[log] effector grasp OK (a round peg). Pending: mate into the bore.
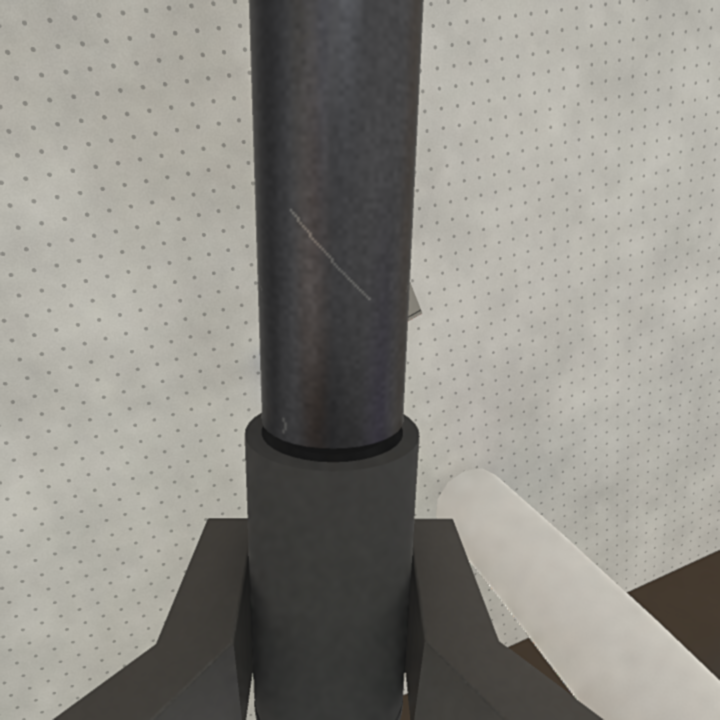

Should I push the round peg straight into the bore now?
Yes. It's lined up and straight, so guide it straight in.

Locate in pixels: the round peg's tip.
[332, 428]

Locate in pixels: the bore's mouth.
[332, 429]

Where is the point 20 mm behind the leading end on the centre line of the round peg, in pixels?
[334, 272]

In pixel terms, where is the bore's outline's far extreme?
[333, 403]

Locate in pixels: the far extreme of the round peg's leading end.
[333, 406]

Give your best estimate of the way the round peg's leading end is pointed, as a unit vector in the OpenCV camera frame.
[-0.02, 0.95, 0.30]

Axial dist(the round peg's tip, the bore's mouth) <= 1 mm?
Yes

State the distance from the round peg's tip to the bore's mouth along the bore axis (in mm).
0.2

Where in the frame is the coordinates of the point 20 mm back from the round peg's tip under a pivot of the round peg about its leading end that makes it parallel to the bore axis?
[335, 272]

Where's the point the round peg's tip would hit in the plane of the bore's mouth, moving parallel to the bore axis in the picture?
[332, 429]

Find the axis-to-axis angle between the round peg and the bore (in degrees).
0
